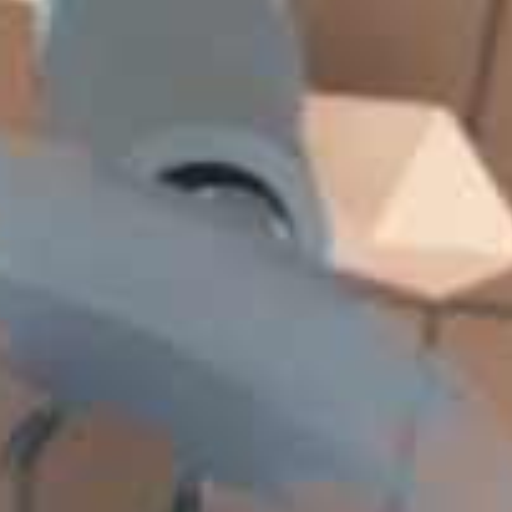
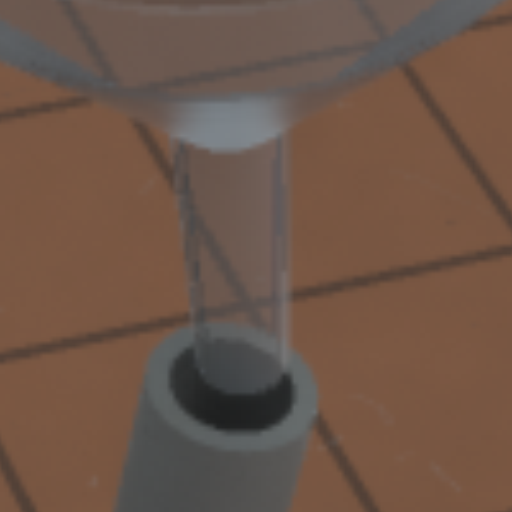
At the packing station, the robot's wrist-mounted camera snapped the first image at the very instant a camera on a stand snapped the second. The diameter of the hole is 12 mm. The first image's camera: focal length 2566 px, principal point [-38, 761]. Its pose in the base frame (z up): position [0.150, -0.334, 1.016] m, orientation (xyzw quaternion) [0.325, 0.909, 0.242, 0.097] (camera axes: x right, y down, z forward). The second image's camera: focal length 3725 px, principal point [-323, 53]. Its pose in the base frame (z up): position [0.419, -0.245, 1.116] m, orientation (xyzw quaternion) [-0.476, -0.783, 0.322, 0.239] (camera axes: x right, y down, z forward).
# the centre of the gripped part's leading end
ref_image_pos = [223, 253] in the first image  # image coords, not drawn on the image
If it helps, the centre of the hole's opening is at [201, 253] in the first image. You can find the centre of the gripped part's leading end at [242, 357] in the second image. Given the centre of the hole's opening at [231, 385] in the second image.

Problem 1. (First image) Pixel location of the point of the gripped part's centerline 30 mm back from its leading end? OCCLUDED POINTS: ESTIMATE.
[127, 438]

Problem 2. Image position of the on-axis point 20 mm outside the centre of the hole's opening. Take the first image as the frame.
[223, 369]

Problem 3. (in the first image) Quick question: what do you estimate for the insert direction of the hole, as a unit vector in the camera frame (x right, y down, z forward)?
[0.02, -0.50, 0.86]

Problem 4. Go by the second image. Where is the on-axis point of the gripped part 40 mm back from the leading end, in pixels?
[226, 84]

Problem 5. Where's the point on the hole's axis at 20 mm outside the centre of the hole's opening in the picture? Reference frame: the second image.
[268, 237]

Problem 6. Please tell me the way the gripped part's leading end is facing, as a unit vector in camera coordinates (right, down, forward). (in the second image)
[0.15, 0.65, 0.75]

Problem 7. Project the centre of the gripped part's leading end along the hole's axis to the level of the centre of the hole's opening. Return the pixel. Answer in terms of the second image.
[237, 375]

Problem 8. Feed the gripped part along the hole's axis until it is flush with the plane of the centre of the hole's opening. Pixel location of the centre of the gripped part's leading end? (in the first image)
[221, 239]

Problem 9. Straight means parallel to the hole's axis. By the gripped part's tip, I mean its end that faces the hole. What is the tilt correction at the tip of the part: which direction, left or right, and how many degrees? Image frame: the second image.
Left, 10.0°

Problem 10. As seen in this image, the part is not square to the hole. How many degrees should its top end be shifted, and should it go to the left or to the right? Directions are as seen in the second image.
10.0 degrees, to the right

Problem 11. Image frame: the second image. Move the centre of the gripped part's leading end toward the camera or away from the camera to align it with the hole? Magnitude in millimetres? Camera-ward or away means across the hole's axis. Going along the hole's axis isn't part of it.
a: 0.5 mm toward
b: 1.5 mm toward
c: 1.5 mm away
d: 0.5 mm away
b

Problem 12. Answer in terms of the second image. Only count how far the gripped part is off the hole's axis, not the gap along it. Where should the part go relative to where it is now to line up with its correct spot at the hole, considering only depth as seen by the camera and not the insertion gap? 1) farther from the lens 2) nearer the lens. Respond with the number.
2

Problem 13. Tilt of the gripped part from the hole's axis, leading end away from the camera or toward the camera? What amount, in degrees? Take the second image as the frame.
away, 9.4 degrees

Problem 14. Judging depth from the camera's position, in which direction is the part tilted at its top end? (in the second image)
Toward the camera's position

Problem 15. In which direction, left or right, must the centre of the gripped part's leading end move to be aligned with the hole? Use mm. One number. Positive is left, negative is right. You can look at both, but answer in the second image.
0.3
